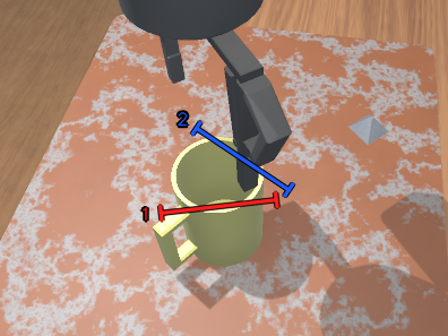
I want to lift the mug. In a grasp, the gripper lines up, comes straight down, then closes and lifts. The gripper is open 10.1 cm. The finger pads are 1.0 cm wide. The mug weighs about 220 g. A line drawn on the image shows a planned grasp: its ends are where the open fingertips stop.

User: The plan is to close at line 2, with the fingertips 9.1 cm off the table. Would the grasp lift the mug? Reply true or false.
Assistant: false
